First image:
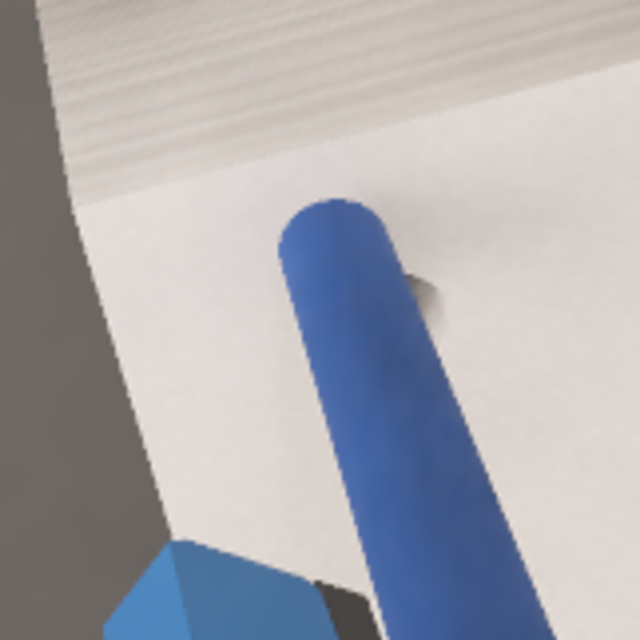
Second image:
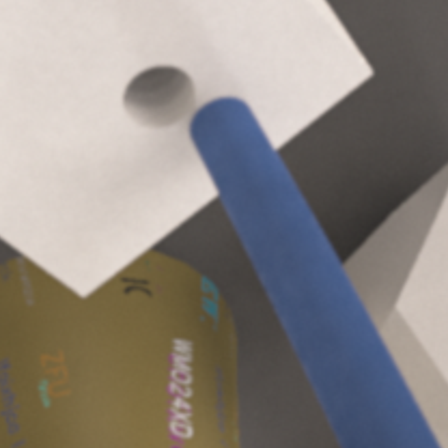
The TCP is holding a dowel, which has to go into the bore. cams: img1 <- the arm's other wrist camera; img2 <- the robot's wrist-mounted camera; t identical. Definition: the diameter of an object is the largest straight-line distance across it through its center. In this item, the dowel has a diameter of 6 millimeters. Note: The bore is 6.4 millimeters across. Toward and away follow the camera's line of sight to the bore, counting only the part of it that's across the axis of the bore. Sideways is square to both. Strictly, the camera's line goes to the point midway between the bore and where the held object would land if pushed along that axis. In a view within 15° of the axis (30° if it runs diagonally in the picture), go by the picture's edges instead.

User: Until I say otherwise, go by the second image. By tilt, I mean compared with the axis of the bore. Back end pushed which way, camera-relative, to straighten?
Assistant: Toward the camera.

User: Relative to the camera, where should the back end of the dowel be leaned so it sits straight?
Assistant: Toward the camera

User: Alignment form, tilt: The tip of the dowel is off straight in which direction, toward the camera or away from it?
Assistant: The tip is off straight by 4° toward the camera.

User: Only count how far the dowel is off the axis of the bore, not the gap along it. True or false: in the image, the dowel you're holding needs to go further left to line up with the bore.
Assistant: True

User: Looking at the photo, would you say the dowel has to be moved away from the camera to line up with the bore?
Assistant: No

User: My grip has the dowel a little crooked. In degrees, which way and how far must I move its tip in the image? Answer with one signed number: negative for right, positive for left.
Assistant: -4°

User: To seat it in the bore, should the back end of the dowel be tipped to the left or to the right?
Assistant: left
